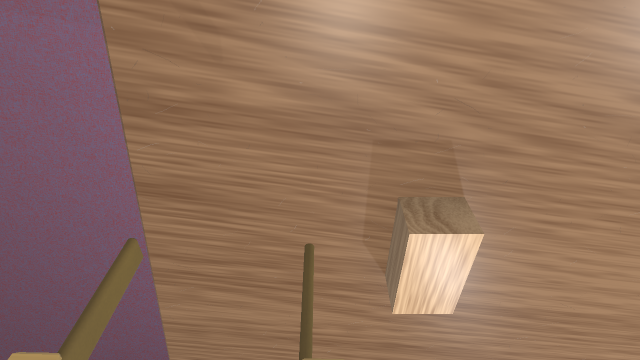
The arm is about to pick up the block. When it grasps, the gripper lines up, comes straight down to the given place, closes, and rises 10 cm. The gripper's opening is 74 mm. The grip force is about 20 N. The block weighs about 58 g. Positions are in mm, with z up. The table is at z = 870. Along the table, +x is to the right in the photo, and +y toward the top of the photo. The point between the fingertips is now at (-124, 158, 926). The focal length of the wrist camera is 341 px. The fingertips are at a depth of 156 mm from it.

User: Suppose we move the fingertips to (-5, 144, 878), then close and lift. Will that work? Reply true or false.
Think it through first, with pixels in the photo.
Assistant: Open fingertips: (383, 203) and (506, 207)
Their height above the table: 8 mm
Way in: clear.
The fingers overlap it by 24 mm from their tips.
Width at the pads: 40 mm
Once gripped, the pads press on it head-on.
Weight: about 58 g
Center of mass: (426, 257), 36 mm horizontally from the middle of where it's gripped
The pads can hold that.
Answer: true

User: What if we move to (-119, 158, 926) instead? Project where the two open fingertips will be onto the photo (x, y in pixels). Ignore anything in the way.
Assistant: (151, 247) and (314, 251)

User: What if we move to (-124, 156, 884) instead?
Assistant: (174, 193) and (307, 198)

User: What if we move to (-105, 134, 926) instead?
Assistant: (193, 280) and (342, 284)

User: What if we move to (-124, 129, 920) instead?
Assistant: (163, 278) and (306, 282)
